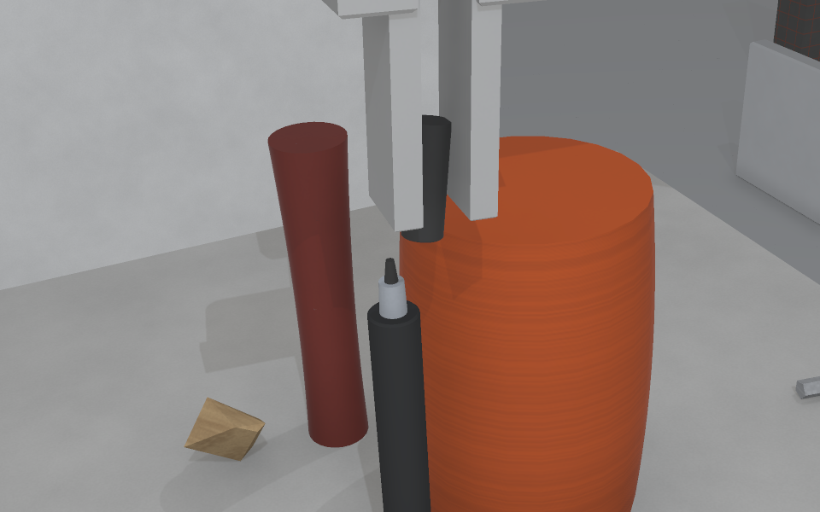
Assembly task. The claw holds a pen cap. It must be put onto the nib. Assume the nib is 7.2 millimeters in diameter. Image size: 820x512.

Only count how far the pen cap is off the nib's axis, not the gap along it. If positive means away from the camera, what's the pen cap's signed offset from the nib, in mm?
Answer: -2 mm
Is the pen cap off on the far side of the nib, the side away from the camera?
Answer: No
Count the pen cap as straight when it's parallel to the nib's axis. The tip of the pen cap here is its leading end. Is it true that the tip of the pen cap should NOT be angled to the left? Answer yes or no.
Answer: yes
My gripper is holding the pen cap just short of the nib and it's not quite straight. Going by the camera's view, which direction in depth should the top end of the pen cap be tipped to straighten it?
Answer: Toward the camera
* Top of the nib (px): (389, 260)
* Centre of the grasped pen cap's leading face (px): (422, 235)
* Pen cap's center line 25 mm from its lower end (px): (428, 135)
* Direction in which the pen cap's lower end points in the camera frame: [-0.06, 0.94, 0.35]
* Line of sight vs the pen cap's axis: 71°
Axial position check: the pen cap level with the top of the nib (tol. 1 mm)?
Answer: No
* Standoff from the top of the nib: 7 mm
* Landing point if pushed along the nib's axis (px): (423, 261)
